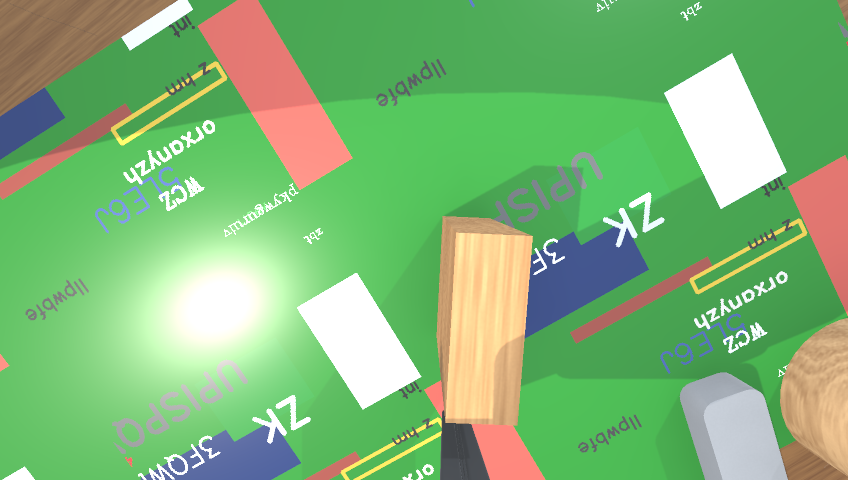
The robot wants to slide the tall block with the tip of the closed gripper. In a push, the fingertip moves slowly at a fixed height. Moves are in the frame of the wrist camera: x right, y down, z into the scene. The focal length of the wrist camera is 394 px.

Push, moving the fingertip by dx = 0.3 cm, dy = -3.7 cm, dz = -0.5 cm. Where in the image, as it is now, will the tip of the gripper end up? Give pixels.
(464, 331)

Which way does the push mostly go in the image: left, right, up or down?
up

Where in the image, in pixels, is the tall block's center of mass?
(472, 298)

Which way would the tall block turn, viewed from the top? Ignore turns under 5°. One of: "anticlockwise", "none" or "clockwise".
none

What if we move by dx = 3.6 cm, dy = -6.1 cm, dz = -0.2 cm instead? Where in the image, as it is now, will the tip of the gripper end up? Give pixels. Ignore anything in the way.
(552, 262)

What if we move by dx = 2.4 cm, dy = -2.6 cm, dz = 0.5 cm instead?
(514, 352)
